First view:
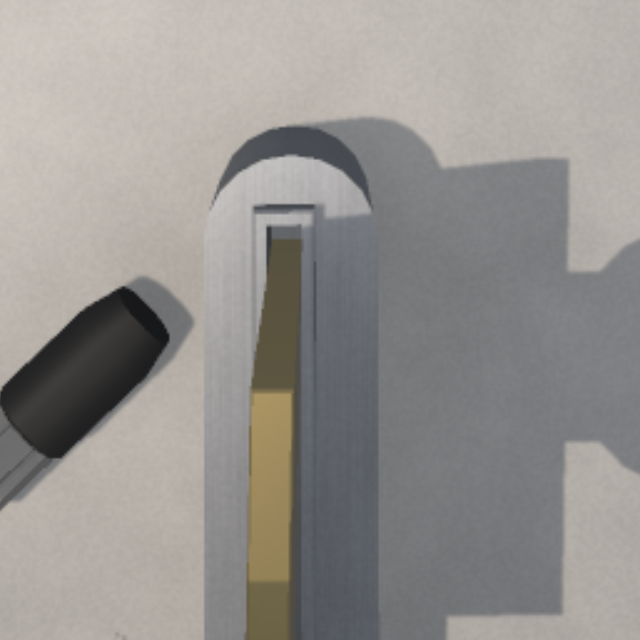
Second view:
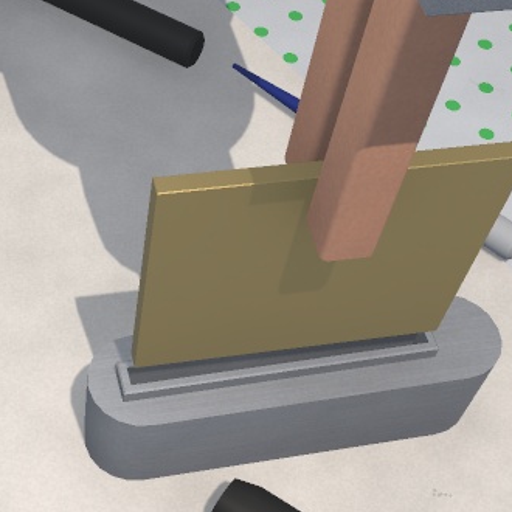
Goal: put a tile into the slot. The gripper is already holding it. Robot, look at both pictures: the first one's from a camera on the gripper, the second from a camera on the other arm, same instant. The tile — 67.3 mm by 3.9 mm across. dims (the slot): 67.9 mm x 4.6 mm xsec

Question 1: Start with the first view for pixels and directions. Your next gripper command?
It's lined up and straight, so push it straight in.
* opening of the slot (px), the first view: (284, 479)
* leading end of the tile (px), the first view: (282, 499)
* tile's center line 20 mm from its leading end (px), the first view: (277, 579)
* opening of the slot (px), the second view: (279, 354)
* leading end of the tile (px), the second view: (285, 342)
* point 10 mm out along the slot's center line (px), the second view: (288, 327)
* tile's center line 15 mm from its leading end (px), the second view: (300, 299)
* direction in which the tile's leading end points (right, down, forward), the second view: [-0.05, 0.50, 0.86]
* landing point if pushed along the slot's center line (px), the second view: (281, 355)
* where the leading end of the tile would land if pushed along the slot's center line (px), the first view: (283, 482)
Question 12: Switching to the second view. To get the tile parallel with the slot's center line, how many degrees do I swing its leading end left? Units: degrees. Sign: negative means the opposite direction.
0
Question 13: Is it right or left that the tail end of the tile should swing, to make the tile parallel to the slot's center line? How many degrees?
0°
